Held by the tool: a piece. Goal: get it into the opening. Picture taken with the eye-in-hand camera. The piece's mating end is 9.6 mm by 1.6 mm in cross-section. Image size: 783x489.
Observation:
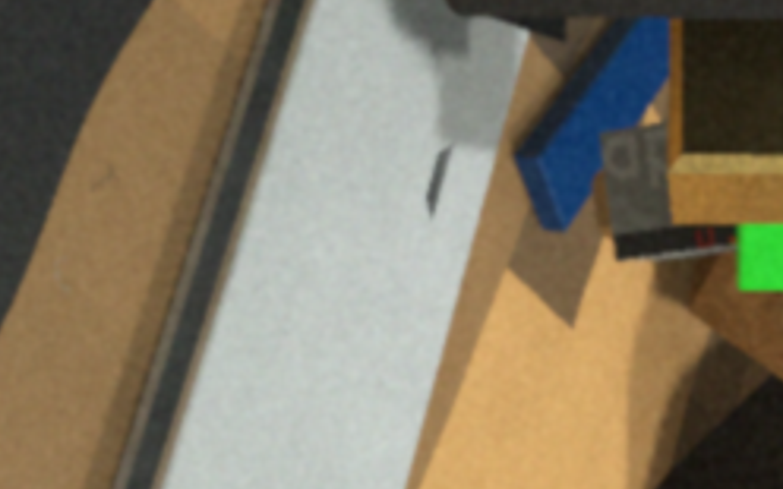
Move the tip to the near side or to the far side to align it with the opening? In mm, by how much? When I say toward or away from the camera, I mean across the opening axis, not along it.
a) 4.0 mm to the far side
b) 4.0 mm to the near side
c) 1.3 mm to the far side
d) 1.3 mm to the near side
b
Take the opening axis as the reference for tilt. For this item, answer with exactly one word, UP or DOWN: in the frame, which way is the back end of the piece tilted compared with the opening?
UP
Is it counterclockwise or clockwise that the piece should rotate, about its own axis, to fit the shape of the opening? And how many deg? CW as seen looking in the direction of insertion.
Clockwise, 19 deg
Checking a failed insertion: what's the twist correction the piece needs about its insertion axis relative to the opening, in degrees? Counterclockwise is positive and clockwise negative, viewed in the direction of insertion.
-19°
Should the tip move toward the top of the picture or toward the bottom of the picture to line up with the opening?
Up
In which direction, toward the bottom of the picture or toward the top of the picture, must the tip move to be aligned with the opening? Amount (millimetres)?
Up, 1.6 mm
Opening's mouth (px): [437, 178]
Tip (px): [596, 205]
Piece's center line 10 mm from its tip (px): [663, 194]
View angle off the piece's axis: 65 deg
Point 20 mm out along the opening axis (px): [560, 189]
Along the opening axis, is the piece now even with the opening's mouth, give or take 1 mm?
No
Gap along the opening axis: 23.5 mm
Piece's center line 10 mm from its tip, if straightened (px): [661, 211]
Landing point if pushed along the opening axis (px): [453, 191]
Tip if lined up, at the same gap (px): [582, 192]
